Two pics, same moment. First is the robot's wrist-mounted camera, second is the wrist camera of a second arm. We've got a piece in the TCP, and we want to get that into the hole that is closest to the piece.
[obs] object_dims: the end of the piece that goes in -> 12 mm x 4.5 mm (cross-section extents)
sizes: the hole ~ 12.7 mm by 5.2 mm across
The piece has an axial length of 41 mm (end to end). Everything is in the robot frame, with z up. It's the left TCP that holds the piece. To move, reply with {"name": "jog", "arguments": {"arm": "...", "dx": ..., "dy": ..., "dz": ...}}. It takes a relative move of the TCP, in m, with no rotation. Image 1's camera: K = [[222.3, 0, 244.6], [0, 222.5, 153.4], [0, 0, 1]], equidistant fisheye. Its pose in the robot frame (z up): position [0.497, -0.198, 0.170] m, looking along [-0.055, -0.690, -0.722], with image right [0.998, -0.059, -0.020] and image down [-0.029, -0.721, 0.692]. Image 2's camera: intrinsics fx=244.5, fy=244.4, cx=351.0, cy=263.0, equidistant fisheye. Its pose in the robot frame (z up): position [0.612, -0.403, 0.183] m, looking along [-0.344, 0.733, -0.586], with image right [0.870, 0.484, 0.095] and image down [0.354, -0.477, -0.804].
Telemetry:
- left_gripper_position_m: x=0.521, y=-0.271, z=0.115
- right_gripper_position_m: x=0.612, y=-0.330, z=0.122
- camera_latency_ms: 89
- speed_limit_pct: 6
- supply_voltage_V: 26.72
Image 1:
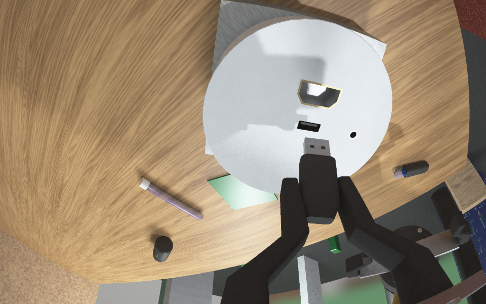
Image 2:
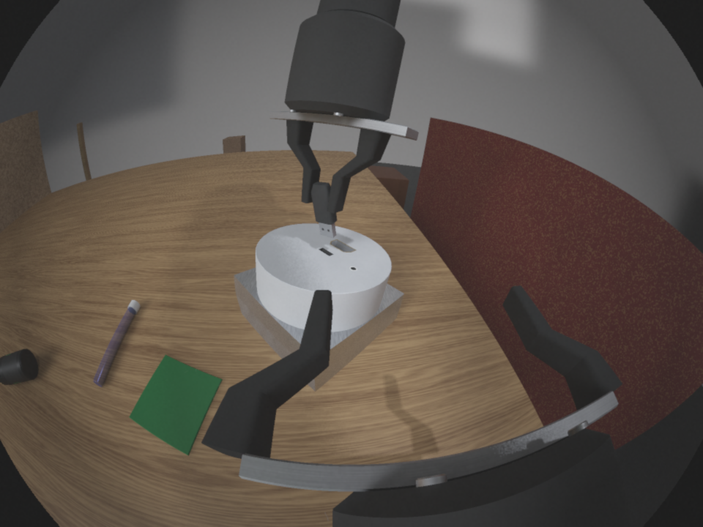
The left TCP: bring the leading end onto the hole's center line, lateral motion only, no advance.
{"name": "jog", "arguments": {"arm": "left", "dx": 0.000, "dy": 0.000, "dz": 0.000}}
